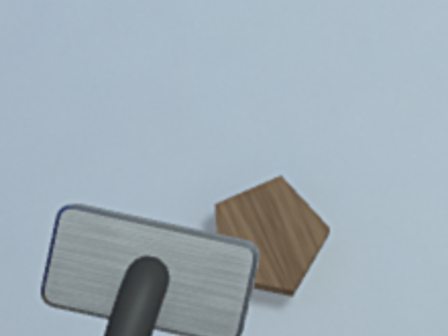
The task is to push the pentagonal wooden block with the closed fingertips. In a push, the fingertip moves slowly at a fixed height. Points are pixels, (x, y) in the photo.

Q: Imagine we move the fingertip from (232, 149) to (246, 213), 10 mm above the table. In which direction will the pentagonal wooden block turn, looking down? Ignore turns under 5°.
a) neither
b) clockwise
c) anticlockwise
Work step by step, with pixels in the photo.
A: In the photo, it goes mostly down.
The center of mass is at (268, 238).
The push's line passes left of the center of mass.
Pushing down, left of the center of mass, turns it counterclockwise.
Answer: c
